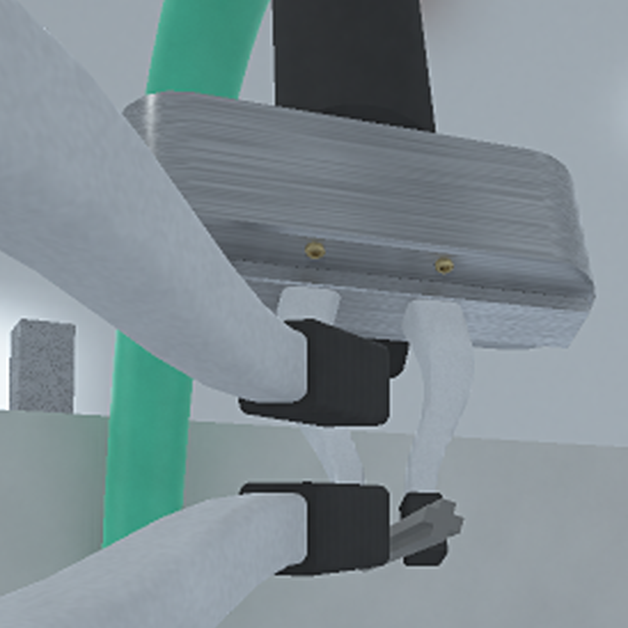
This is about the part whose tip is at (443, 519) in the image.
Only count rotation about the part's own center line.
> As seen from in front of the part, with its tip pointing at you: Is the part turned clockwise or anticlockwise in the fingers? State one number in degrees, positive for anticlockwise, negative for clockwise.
-17

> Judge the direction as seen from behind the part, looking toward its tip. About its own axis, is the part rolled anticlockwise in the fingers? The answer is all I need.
yes

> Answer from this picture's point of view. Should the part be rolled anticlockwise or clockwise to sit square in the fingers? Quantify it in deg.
17° anticlockwise
